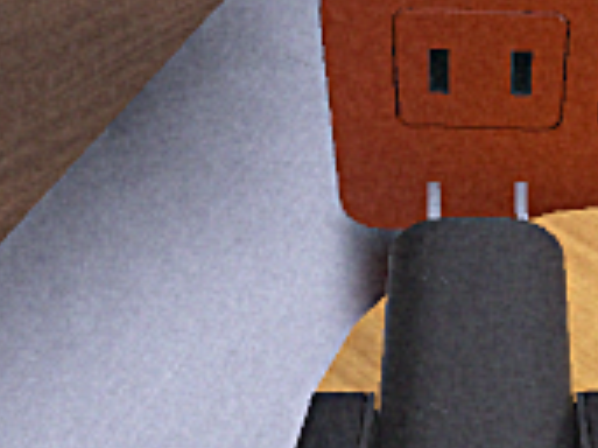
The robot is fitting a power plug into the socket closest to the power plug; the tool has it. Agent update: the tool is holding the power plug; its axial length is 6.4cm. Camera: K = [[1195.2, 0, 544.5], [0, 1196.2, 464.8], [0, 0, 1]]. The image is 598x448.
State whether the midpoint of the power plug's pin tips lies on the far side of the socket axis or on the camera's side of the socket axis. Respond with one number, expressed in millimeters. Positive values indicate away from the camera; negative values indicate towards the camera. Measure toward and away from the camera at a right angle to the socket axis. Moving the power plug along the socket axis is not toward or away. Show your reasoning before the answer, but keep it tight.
Leading end at x=477, y=196, socket at x=480, y=72
Gap along the axis ≈ 20.6 mm
Pushed straight in, it lands at x=477, y=109
Its miss has a component of 37.0 px away from the camera
Scale that way ≈ 5.41 px/mm
Offset = 37.0 / 5.41 = 6.8 mm
=> 6.8

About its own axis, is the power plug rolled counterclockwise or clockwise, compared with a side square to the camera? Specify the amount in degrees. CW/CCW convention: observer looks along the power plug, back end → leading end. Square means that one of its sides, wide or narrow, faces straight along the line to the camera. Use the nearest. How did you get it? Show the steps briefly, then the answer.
Across its leading end, its midline runs from x=430, y=196 to x=525, y=196
Square to the camera, that would run from x=430, y=195 to x=525, y=197
So it's rolled about 1° counterclockwise
=> counterclockwise, 1°

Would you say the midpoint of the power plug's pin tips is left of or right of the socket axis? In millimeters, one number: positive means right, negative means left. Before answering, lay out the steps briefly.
Leading end at x=477, y=196, socket at x=480, y=72
Gap along the axis ≈ 20.6 mm
Pushed straight in, it lands at x=477, y=109
Its miss has a component of 2.3 px left
Scale that way ≈ 6.39 px/mm
Offset = 2.3 / 6.39 = 0.4 mm
=> -0.4

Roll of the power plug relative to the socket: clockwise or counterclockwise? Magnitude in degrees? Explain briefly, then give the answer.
Across its leading end, its midline runs from x=430, y=196 to x=525, y=196
Matched to the socket, that would run from x=430, y=195 to x=525, y=197
So it's rolled about 1° counterclockwise
=> counterclockwise, 1°
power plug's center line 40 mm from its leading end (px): x=477, y=405
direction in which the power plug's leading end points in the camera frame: [-0.03, -0.81, 0.59]
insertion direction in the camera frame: [-0.03, -0.80, 0.59]
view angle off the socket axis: 35°
